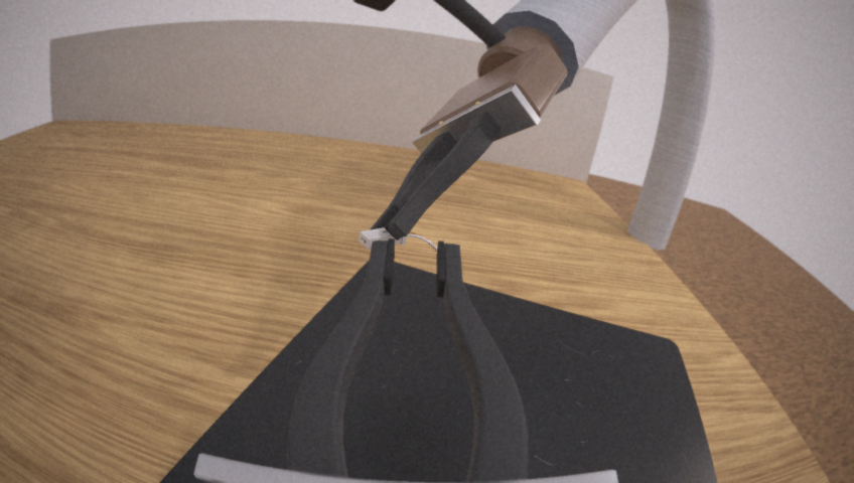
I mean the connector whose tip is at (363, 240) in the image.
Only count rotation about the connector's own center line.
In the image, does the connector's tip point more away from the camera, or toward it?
toward

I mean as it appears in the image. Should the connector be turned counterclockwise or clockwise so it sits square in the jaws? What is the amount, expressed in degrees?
counterclockwise, 30°

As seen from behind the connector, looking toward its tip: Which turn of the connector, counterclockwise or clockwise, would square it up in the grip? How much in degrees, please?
clockwise, 30°

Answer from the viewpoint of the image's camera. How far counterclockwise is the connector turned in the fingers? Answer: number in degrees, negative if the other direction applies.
-30

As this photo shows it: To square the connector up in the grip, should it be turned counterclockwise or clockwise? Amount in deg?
counterclockwise, 30°
